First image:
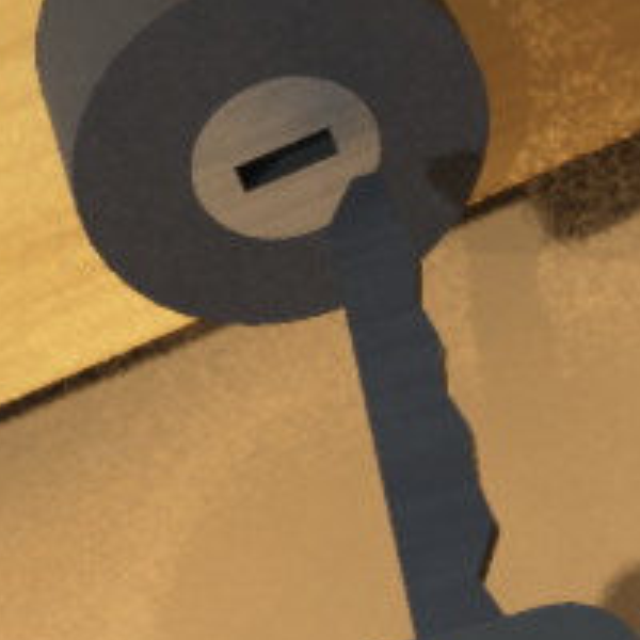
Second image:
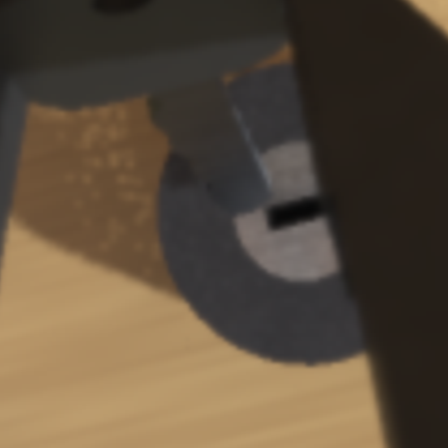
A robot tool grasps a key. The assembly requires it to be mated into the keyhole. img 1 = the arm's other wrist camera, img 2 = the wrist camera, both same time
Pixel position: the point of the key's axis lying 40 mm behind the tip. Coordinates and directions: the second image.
(140,19)
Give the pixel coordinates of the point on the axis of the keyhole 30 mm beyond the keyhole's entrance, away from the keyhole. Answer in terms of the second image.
(203,208)
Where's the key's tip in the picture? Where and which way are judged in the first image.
(369,182)
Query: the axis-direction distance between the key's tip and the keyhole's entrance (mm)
3.1 mm
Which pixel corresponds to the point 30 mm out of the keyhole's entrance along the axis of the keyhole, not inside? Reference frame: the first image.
(423,493)
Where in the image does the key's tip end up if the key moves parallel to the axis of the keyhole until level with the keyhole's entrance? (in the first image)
(356,153)
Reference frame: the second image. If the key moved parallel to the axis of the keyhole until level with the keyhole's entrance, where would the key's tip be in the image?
(251,205)
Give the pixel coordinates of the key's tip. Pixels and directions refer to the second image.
(242,204)
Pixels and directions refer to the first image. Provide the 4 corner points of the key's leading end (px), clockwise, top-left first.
(351,178), (379,169), (387,186), (359,194)
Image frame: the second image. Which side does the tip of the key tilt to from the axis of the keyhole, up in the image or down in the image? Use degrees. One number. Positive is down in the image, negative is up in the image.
17.1
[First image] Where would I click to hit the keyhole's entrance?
(286,159)
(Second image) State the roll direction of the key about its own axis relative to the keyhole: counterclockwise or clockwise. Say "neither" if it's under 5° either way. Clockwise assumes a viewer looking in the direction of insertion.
neither
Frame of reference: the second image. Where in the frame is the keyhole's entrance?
(300,210)
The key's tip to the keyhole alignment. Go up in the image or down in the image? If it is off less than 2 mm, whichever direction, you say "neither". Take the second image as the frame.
neither
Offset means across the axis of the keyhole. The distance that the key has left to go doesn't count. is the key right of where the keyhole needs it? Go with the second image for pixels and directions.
no
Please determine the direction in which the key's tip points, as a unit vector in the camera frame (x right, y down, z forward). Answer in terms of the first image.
[-0.21, -0.91, 0.36]
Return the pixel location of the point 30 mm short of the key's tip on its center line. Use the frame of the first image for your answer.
(468,618)
